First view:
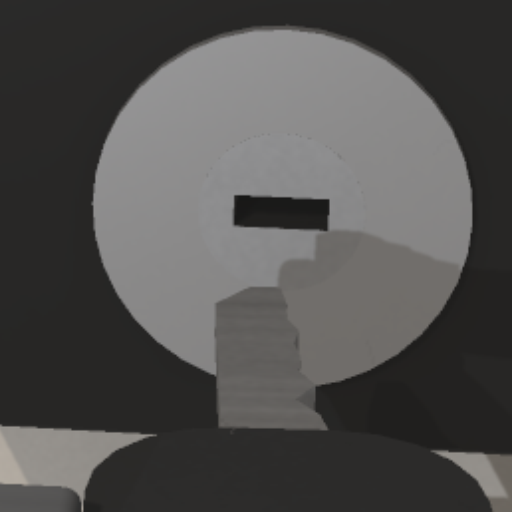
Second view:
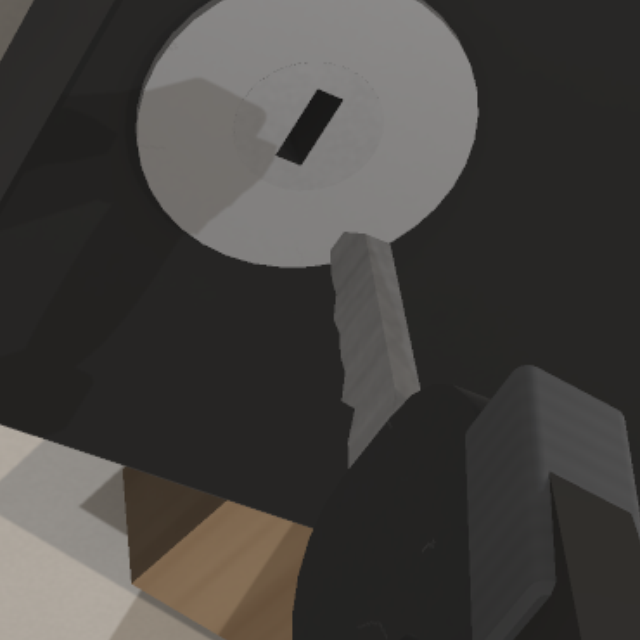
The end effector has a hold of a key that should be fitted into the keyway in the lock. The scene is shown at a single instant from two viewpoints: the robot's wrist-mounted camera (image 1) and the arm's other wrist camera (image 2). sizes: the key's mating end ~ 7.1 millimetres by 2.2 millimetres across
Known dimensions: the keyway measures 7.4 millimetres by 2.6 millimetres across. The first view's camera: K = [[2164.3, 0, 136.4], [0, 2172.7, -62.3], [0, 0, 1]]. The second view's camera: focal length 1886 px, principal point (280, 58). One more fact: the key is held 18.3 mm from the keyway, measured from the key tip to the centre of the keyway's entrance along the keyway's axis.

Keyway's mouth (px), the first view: (281, 212)
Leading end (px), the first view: (264, 301)
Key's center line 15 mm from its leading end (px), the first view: (274, 398)
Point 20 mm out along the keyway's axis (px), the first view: (273, 316)
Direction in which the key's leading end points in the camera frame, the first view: [0.02, -0.24, 0.97]
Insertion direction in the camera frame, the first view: [0.09, -0.24, 0.97]
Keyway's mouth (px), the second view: (309, 127)
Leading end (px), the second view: (349, 246)
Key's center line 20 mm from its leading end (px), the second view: (382, 430)
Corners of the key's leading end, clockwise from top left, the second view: (343, 231), (368, 241), (354, 260), (329, 250)
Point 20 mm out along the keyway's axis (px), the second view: (344, 264)
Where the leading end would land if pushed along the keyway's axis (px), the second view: (316, 122)
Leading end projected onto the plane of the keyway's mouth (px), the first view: (272, 208)
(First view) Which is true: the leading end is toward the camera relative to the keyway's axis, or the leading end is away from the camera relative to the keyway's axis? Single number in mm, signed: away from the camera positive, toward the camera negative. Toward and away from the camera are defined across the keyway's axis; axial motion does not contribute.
-0.3
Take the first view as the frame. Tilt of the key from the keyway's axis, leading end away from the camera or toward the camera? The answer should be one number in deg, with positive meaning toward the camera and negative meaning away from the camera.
0
